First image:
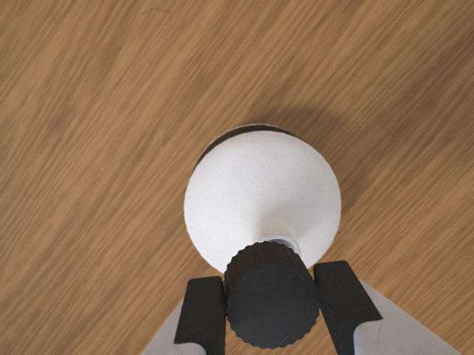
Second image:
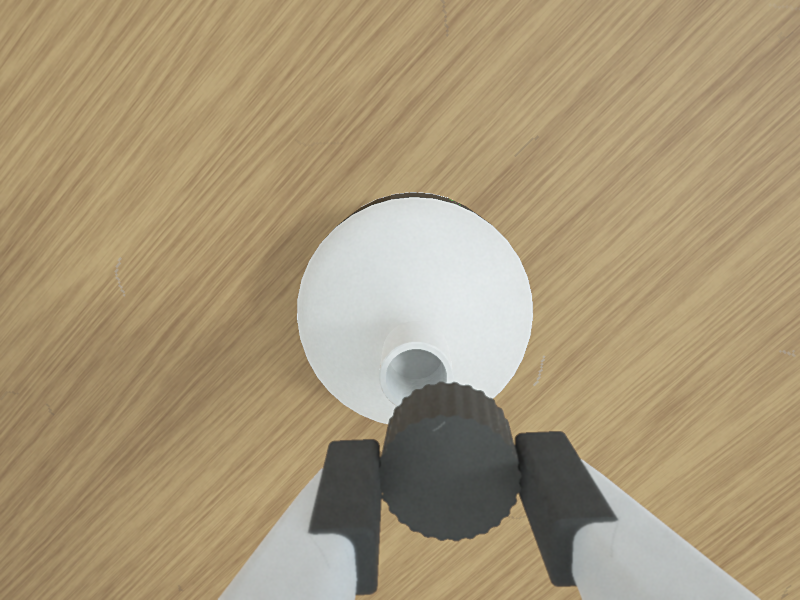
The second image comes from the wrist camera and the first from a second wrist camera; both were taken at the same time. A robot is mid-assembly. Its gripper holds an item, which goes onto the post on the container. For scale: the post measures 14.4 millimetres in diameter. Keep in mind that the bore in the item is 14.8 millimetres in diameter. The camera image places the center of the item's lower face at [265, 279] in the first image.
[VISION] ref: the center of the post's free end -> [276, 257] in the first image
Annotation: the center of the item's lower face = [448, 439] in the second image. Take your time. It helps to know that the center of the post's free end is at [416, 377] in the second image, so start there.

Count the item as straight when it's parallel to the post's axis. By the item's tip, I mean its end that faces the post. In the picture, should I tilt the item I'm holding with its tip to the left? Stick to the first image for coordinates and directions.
No
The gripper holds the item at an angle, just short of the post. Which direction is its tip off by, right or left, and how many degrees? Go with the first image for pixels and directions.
Left, 3.7 degrees
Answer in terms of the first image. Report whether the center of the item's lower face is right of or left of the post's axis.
Left
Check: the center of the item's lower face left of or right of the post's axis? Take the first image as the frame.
Left
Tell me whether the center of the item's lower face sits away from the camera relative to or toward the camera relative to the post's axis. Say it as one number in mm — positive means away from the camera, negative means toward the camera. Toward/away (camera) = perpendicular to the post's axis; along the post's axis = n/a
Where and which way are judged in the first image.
-4.1
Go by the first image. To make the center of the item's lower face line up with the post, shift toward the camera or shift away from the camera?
Away
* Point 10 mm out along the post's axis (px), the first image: [282, 275]
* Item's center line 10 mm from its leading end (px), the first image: [272, 303]
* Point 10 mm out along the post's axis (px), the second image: [417, 400]
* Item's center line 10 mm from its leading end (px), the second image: [448, 474]
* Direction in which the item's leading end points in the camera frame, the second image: [0.08, -0.25, 0.96]
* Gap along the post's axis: 17.1 mm
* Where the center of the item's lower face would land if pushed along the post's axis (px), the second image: [442, 394]
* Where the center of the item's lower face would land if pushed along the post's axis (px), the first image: [258, 248]
